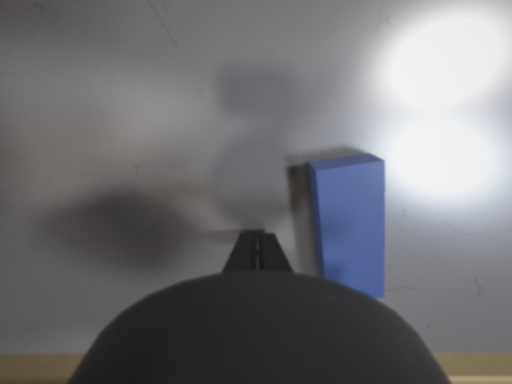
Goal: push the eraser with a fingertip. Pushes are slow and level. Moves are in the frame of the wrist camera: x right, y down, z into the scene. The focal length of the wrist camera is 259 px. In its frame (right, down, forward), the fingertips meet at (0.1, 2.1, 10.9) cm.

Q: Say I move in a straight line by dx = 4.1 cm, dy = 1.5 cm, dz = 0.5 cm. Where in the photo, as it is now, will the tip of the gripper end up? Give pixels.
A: (349, 274)

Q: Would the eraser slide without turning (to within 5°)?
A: No.

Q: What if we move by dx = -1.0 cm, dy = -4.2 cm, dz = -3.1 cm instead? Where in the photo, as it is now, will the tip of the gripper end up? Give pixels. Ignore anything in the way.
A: (225, 124)
